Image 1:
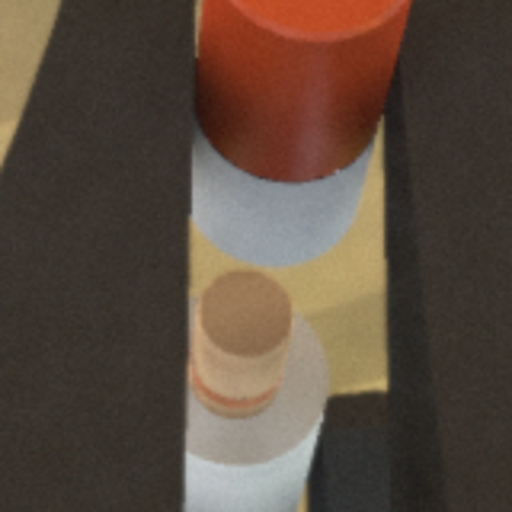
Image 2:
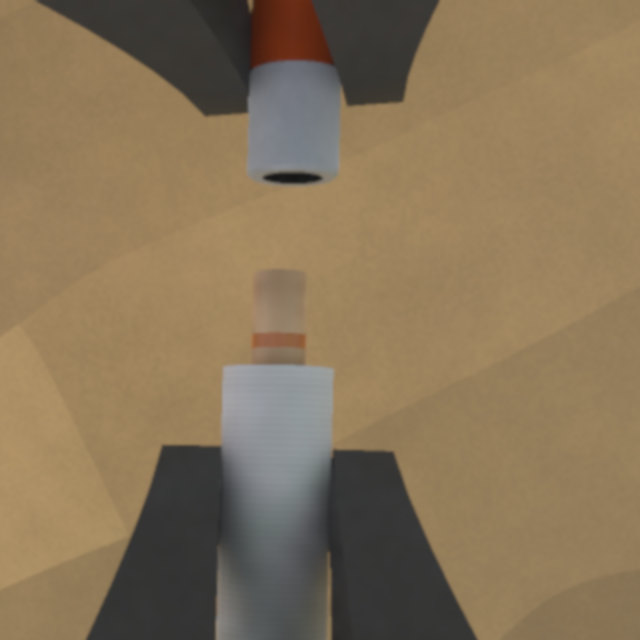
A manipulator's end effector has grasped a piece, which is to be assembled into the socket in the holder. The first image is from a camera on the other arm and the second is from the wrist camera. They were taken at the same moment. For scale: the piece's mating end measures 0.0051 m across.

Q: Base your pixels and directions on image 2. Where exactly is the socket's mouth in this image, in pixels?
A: (292, 178)

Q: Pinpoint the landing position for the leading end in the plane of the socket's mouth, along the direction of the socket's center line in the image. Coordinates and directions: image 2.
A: (283, 172)

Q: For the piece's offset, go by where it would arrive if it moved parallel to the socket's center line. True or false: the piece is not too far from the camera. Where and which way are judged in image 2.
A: True

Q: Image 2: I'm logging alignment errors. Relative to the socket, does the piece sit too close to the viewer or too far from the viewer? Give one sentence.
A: It sits too close to the viewer.

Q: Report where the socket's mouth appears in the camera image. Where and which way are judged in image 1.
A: (270, 187)

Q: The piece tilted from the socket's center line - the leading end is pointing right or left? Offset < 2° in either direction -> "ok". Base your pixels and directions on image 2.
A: ok

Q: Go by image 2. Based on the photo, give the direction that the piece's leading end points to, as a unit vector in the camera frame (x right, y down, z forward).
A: [0.02, -1.00, 0.01]

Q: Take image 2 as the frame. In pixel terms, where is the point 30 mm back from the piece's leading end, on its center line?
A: (272, 591)

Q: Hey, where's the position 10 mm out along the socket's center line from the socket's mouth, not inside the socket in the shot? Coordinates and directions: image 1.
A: (255, 267)

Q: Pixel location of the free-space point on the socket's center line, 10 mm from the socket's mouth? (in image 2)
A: (289, 282)

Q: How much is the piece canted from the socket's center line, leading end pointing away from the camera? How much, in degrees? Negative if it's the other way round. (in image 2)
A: 0

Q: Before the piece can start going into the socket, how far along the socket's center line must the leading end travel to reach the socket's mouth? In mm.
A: 9 mm

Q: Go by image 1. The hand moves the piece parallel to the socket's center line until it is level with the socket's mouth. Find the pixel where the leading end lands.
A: (259, 240)

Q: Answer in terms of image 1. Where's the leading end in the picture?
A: (245, 313)

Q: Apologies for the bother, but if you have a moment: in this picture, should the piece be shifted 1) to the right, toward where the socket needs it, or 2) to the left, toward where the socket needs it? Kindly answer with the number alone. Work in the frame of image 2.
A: 1

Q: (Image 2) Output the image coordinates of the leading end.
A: (280, 272)

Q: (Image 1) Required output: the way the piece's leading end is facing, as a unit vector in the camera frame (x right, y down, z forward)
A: [0.00, -0.51, -0.86]
